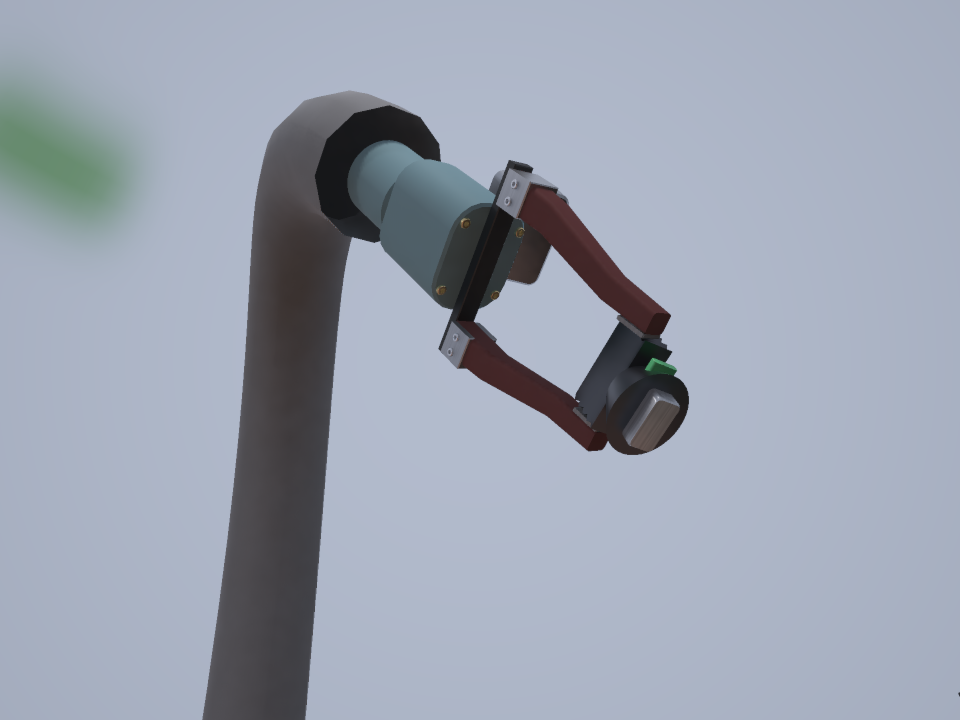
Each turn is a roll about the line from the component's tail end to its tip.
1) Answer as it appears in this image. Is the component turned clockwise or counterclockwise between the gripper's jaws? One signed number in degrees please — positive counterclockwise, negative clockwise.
-6

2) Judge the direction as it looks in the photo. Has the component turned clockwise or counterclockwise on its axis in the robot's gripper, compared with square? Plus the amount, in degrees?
6° clockwise

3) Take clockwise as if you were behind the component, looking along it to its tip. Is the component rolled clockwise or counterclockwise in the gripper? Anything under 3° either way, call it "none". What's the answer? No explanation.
counterclockwise

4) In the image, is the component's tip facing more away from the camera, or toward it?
toward
